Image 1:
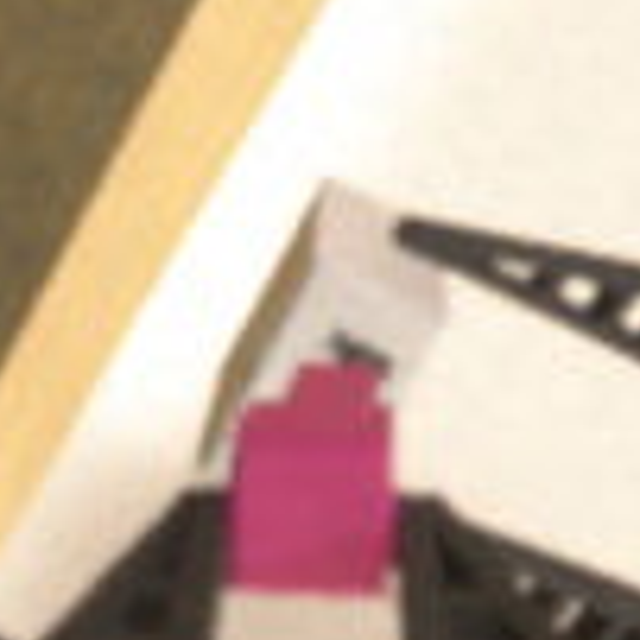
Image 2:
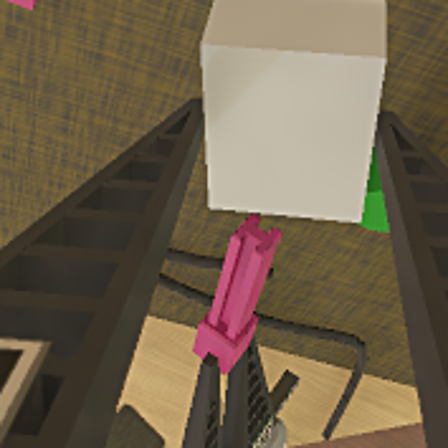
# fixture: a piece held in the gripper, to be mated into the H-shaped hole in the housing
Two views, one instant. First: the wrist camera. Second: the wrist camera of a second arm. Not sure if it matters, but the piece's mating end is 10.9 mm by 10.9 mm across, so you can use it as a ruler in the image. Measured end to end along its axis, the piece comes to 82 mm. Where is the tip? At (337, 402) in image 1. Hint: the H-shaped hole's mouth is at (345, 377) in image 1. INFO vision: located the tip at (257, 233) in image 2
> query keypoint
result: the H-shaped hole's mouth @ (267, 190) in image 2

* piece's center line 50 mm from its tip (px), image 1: (323, 462)
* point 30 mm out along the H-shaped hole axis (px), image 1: (342, 451)
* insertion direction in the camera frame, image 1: [0.12, -0.40, 0.91]
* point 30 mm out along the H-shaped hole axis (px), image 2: (265, 260)
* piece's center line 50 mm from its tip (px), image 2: (232, 311)
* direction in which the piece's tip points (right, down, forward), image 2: [0.16, -0.64, -0.75]
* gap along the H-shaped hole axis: 20.8 mm
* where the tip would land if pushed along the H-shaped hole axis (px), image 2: (258, 183)
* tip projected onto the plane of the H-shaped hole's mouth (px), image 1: (340, 354)
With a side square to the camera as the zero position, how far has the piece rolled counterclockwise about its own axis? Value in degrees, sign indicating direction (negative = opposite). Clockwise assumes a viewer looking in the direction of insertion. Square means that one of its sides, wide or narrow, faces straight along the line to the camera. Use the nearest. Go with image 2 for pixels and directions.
19
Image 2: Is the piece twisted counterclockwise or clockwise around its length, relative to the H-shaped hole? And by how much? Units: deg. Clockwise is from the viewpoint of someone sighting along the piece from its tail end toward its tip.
counterclockwise, 27°
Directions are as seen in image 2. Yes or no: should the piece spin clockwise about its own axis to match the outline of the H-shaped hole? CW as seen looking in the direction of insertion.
yes
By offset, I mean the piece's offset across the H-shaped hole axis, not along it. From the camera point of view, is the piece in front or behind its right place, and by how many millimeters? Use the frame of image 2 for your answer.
Behind, 2.6 mm
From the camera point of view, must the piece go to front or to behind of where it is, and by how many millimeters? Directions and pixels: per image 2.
To front, 2.6 mm
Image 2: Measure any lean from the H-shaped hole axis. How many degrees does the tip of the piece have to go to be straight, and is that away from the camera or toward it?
8°, away from the camera
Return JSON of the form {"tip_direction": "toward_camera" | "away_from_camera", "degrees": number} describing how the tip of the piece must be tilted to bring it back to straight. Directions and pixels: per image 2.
{"tip_direction": "away_from_camera", "degrees": 8}
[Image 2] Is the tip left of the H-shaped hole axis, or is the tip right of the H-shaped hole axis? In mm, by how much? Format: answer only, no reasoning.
left, 2.5 mm
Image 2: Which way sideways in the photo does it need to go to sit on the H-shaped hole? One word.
right
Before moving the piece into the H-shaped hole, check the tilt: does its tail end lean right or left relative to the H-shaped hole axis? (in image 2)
left
